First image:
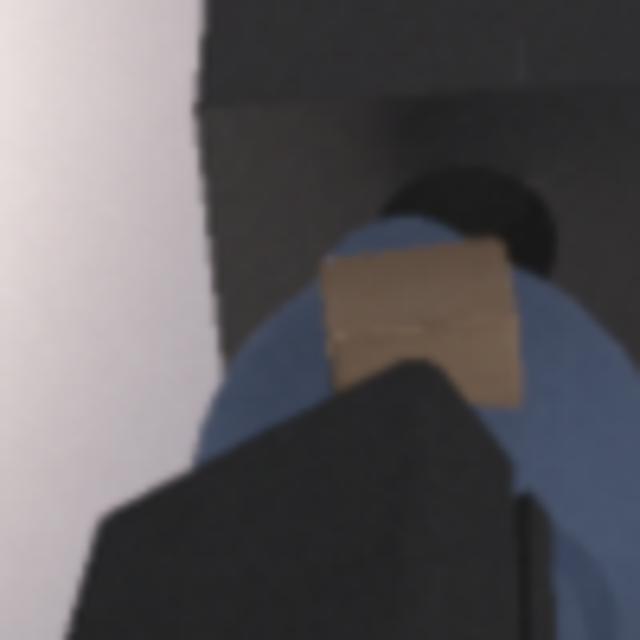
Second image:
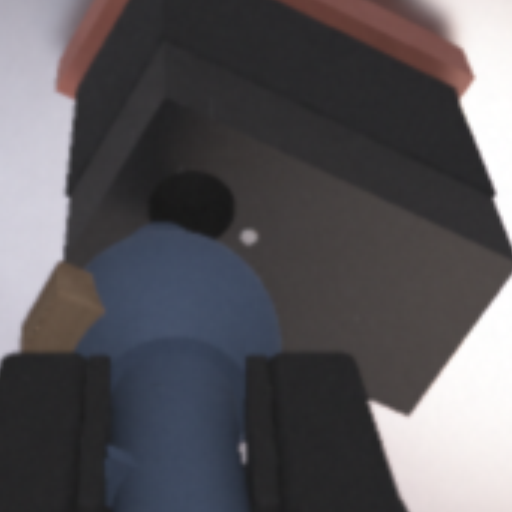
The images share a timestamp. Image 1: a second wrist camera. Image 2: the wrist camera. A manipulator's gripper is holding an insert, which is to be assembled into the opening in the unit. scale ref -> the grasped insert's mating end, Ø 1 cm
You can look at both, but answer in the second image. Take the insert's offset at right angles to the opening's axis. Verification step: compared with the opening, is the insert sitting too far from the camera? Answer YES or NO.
YES
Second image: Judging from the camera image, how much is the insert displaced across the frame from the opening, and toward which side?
4 mm toward the left
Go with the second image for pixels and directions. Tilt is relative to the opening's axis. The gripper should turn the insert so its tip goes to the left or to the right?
So the tip goes to the right.
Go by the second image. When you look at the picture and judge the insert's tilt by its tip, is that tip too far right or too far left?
The tip is too far left.
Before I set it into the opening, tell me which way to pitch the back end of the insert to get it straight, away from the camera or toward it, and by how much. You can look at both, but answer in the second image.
Away from the camera by 4°
